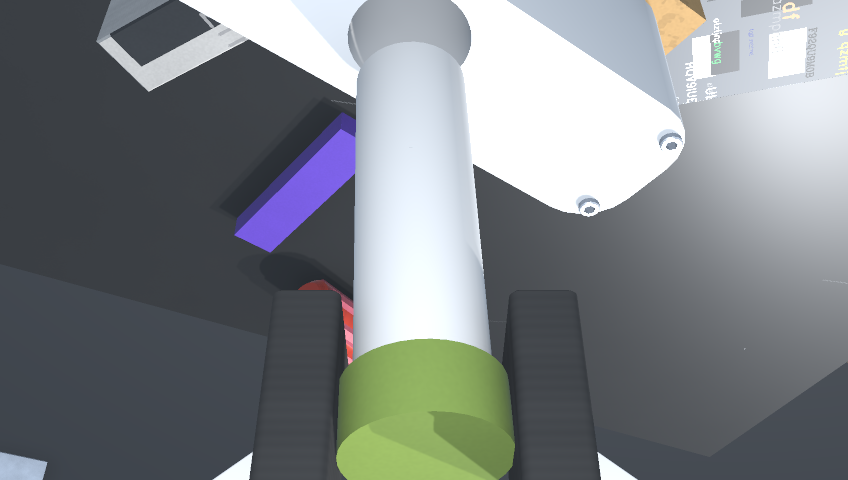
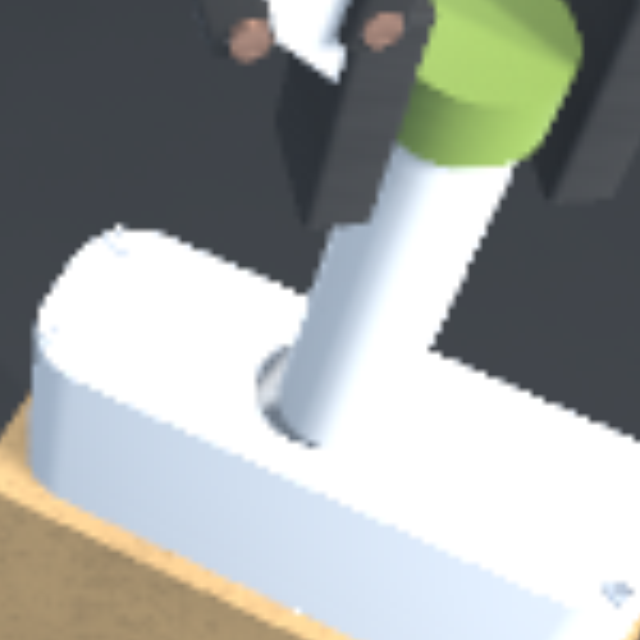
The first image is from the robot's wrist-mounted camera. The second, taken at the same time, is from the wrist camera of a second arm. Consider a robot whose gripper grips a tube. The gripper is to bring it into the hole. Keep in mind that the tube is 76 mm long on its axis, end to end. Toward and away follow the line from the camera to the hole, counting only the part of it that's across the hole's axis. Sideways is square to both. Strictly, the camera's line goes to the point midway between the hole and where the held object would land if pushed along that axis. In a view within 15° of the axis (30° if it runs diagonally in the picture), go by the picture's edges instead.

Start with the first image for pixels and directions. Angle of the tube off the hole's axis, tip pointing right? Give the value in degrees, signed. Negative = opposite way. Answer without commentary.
-2.1
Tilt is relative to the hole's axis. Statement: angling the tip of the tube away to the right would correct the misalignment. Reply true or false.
true
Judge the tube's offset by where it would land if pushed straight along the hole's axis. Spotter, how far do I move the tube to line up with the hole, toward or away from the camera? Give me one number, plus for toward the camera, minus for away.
+5.7 mm
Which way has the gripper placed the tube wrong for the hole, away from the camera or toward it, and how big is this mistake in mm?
Away from the camera, 5.7 mm.
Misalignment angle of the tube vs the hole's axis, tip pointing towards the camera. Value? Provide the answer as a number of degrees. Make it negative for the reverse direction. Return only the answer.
+0.1
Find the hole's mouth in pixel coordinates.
(409, 39)
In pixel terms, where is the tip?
(410, 82)
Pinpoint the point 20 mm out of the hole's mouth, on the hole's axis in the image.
(408, 113)
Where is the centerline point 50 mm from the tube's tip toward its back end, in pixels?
(419, 300)
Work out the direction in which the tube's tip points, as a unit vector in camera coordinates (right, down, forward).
[-0.04, -0.75, 0.65]
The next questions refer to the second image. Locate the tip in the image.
(336, 403)
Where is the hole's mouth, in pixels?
(322, 392)
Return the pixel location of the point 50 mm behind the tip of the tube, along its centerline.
(425, 184)
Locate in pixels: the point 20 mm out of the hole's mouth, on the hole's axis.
(347, 315)
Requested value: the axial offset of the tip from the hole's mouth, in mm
4.9 mm
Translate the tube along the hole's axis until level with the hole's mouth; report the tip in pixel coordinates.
(330, 421)
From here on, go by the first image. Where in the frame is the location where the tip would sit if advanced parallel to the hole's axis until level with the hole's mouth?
(410, 64)
